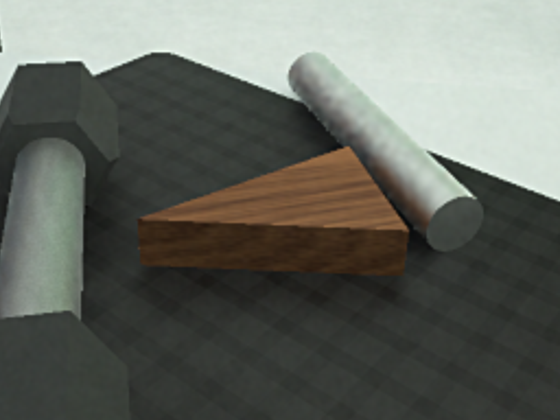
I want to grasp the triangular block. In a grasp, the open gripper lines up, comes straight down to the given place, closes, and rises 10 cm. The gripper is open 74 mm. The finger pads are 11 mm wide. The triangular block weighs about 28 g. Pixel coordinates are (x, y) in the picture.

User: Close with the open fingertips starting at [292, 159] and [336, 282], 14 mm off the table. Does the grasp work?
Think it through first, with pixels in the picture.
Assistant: Way in: clear.
The fingers overlap it by 5 mm from their tips.
Width at the pads: 43 mm
Once gripped, the pads press on it about 20° from head-on.
Weight: about 28 g
Center of mass: [300, 218], 3 mm horizontally from the middle of where it's gripped
The pads can hold that.
Answer: Yes
